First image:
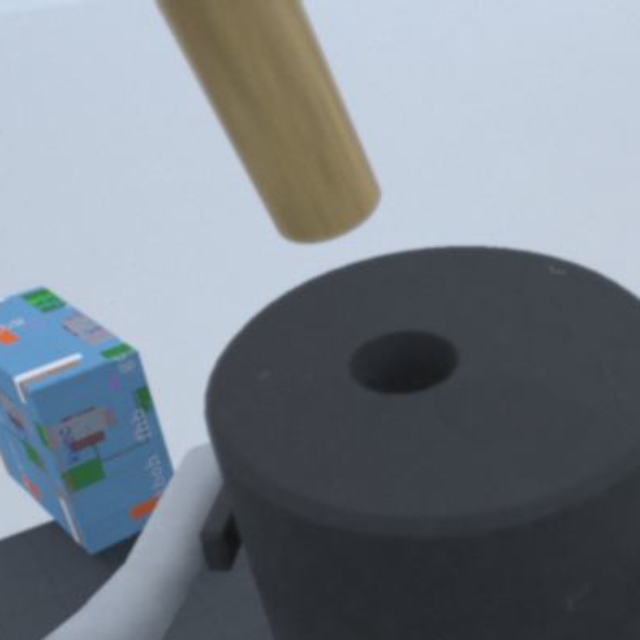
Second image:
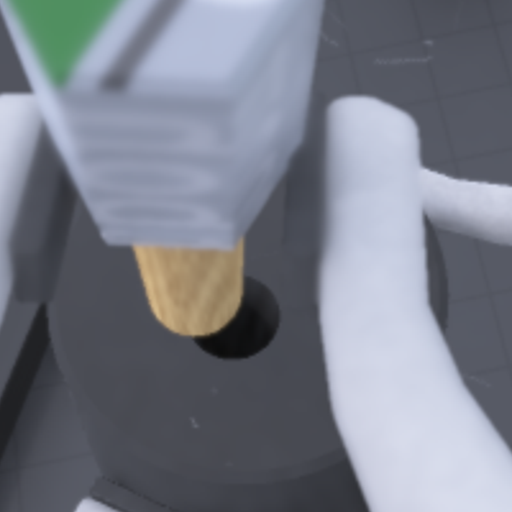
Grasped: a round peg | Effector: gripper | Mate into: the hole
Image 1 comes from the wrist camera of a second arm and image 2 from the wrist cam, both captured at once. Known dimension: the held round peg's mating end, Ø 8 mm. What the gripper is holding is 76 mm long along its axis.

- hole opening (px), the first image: (404, 361)
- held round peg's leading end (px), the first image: (328, 207)
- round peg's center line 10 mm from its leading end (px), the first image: (267, 80)
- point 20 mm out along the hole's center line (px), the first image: (369, 113)
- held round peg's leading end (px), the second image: (195, 289)
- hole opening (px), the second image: (233, 316)
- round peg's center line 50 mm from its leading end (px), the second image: (174, 124)
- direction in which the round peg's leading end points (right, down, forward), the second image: [-0.06, 0.25, 0.97]
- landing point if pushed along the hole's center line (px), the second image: (205, 349)
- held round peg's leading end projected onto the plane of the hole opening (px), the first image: (354, 355)
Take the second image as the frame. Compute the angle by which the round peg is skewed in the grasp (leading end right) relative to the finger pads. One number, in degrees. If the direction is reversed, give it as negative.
-3.5
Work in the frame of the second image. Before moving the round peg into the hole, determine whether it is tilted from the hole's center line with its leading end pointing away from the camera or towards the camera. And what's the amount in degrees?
away, 14.9 deg
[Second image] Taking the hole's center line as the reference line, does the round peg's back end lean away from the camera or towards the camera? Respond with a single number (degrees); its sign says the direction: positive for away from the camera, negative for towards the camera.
-14.9
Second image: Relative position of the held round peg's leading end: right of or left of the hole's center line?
left
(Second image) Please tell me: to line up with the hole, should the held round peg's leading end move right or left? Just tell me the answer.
right
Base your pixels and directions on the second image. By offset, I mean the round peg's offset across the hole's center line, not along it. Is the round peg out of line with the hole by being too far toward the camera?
Yes
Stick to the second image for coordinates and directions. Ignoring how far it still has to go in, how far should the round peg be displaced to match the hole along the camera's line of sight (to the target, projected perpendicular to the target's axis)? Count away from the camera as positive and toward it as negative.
+3 mm
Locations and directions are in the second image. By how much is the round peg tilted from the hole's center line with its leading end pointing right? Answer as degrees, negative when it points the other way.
-0.9
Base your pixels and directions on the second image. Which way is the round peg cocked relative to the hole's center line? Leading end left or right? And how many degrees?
left, 0.9 deg
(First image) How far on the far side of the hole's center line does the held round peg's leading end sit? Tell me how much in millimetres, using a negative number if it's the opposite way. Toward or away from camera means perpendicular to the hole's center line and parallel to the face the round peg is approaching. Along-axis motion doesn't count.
+2
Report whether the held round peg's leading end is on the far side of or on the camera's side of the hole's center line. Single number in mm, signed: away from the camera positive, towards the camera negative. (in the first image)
+2
